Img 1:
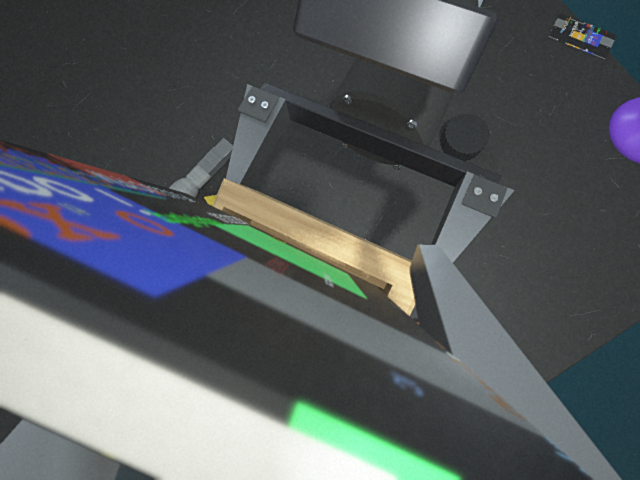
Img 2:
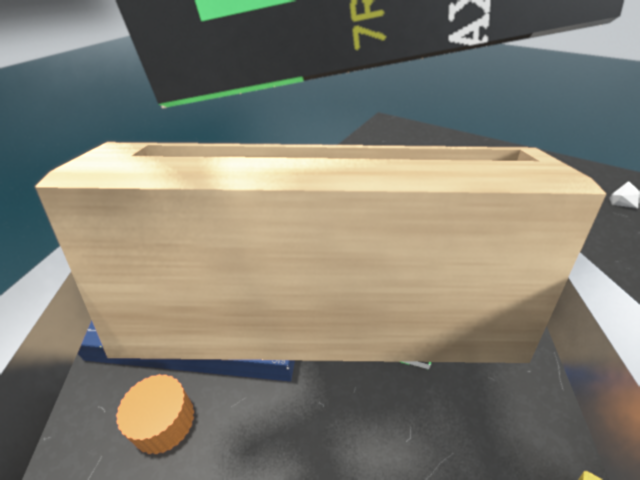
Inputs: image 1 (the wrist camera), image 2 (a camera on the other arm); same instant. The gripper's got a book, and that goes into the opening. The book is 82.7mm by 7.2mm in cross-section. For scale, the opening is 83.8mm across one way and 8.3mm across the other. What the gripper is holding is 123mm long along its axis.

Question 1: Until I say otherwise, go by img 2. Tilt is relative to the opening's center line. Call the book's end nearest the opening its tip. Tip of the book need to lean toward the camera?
Yes
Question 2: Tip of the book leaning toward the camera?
No
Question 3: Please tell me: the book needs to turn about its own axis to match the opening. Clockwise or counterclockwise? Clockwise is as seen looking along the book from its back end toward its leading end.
Counterclockwise
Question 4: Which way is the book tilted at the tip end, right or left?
Right
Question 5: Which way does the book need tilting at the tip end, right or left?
Left
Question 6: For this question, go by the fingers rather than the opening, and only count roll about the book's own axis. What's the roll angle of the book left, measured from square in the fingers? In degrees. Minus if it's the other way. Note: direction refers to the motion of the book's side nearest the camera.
25
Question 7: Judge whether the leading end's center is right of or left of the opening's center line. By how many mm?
6.1 mm right
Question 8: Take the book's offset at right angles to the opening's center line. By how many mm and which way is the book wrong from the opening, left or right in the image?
6.1 mm right
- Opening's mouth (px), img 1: (300,252)
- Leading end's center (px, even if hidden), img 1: (277,247)
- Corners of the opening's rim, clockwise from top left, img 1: (223,206), (392,285), (384,302), (216,222)
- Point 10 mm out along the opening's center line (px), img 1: (295,253)
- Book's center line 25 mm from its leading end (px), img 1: (270,251)
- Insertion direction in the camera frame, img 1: [0.17, 0.00, 0.99]
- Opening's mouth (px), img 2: (334,152)
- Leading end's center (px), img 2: (369,66)
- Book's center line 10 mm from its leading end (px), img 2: (363,4)
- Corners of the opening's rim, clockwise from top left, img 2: (130,156), (147,145), (520,149), (540,161)
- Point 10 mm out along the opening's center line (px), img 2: (336,103)
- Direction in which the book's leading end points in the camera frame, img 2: [0.18, 0.82, 0.55]
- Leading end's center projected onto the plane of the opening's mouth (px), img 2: (363,153)
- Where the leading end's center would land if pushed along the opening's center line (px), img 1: (288,246)
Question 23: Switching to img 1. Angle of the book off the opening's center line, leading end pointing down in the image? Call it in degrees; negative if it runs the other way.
-1
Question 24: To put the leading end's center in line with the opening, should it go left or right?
Right
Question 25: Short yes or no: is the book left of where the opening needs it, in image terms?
Yes
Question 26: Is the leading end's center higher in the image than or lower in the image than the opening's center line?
Higher
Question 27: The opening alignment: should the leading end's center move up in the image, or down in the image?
Down
